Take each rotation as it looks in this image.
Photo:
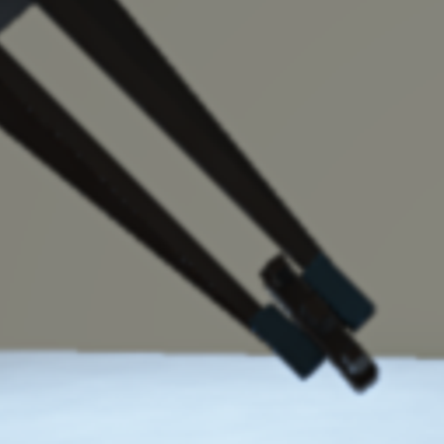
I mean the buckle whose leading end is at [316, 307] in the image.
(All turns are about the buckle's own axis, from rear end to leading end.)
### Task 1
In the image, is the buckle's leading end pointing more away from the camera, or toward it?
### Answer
Toward
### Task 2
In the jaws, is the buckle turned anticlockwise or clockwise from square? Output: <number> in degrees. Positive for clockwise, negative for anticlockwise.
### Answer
+4
